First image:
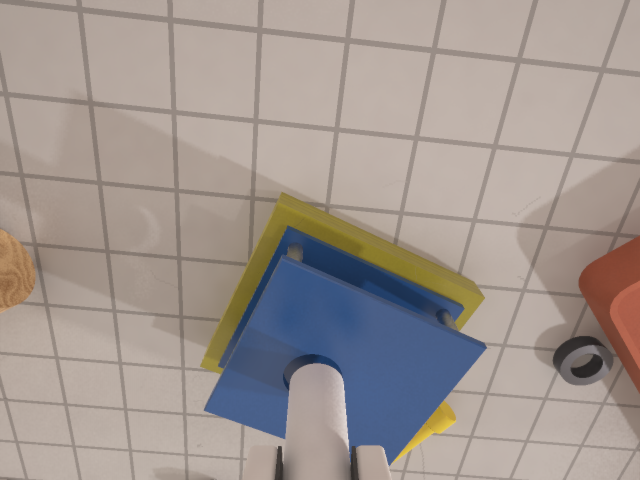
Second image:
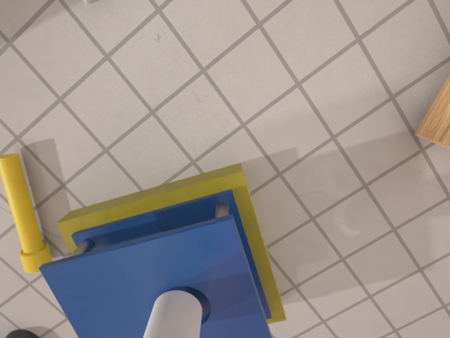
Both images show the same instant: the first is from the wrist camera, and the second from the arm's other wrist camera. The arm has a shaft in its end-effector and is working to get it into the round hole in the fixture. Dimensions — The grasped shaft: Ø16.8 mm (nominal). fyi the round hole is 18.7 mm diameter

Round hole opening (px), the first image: (312,377)
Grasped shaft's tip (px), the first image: (316,384)
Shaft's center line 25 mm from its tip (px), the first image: (316,455)
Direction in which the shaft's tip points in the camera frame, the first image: [0.00, -0.41, 0.91]
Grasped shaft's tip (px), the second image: (177,310)
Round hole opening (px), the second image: (184,308)
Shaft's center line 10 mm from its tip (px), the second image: (172,335)
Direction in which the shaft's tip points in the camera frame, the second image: [0.03, -0.31, 0.95]
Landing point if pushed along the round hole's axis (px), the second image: (178,307)
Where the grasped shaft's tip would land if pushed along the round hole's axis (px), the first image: (316,381)
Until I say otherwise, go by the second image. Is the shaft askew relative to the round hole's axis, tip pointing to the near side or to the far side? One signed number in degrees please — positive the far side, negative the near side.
-0.2
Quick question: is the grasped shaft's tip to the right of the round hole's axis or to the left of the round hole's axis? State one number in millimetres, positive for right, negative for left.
-2.0
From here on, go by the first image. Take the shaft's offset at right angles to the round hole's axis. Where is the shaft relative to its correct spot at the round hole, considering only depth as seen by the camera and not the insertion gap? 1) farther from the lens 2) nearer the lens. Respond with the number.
1
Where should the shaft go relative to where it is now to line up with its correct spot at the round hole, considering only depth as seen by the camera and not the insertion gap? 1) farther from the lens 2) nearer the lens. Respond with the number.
2
